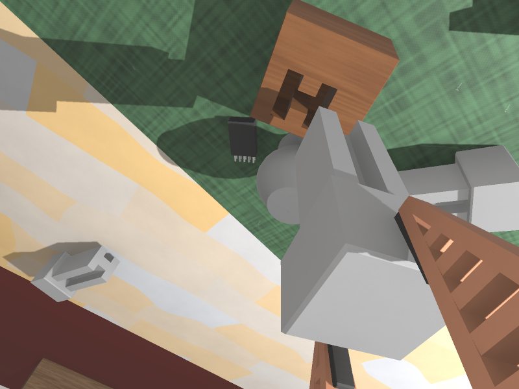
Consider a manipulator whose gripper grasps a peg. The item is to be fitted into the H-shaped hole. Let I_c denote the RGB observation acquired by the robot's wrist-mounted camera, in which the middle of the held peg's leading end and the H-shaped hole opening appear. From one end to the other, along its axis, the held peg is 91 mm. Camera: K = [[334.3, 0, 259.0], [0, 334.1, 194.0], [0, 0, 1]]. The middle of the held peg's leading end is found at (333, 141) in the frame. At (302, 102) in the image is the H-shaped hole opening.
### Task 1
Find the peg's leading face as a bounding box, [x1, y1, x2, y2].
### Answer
[295, 108, 373, 171]
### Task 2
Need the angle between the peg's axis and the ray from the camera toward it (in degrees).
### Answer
30
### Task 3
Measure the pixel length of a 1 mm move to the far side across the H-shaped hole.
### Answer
1.7
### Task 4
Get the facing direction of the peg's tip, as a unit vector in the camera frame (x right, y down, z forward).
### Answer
[0.05, -0.61, 0.79]
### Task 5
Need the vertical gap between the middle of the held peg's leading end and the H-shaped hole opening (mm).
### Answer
31.8
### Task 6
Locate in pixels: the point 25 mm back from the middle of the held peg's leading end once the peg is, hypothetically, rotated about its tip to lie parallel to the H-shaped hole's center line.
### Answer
(332, 172)
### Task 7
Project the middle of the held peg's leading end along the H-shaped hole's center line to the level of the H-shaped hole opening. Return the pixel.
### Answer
(334, 111)
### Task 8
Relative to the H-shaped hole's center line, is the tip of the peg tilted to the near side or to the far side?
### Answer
far side
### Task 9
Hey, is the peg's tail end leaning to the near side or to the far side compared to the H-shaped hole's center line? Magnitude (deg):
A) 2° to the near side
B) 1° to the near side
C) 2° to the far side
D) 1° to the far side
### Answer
A
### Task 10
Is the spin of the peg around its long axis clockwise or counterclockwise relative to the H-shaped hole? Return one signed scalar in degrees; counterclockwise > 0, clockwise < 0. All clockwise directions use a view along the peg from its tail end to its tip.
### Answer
0
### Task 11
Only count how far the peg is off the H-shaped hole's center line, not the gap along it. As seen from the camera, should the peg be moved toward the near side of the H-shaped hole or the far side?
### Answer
near
